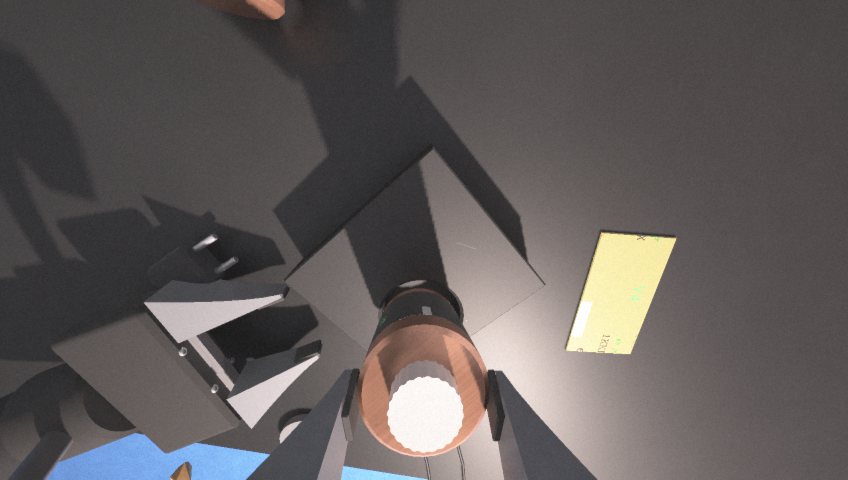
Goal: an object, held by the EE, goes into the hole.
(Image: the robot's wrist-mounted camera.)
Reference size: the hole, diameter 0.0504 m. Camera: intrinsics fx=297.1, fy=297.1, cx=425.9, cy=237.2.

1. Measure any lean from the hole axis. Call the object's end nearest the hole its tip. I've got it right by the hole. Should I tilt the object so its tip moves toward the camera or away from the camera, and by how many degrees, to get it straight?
Tip toward the camera, 20°

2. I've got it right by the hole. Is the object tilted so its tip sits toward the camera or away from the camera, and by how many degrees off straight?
Tip away from the camera, 20°

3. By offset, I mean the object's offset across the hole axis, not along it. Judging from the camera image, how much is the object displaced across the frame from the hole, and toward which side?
1.2 mm toward the left

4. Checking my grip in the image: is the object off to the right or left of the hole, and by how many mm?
Left, 1.2 mm

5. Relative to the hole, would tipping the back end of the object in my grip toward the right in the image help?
No
